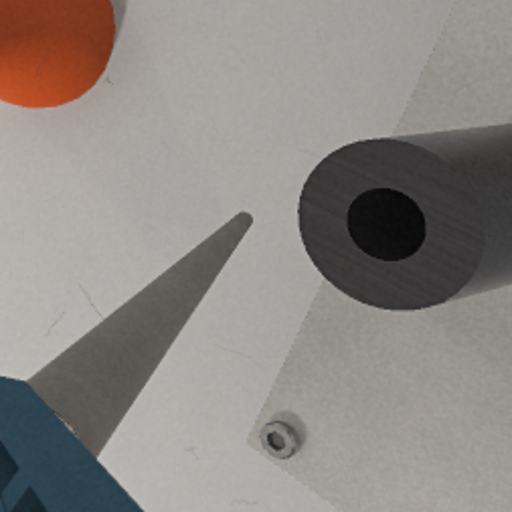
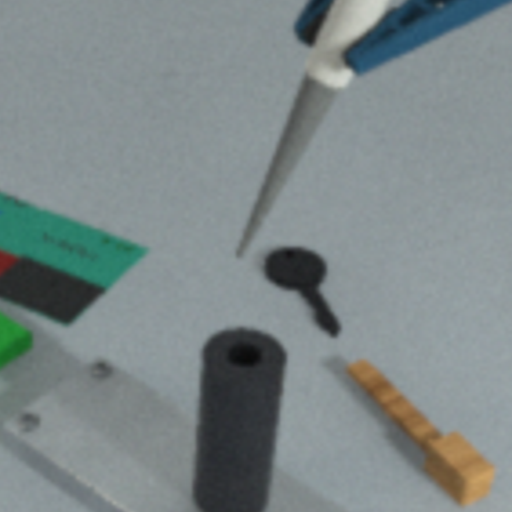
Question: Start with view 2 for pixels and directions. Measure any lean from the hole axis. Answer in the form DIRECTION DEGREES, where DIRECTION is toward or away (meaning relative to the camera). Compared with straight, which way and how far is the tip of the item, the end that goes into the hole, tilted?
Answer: toward 8
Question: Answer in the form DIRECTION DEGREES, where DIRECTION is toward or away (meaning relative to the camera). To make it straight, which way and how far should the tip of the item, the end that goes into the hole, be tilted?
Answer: away 8
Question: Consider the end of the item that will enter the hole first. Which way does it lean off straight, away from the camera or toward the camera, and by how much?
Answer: Toward the camera, 8°
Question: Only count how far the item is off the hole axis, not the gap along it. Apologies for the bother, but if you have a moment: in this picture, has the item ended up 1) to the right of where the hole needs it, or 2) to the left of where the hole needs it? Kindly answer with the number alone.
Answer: 2
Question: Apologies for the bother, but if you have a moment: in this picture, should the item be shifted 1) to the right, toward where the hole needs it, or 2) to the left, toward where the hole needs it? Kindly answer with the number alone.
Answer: 1
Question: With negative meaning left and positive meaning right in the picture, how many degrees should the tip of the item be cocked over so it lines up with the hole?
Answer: 18°
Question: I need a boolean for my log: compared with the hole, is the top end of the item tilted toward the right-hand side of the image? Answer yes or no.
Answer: yes
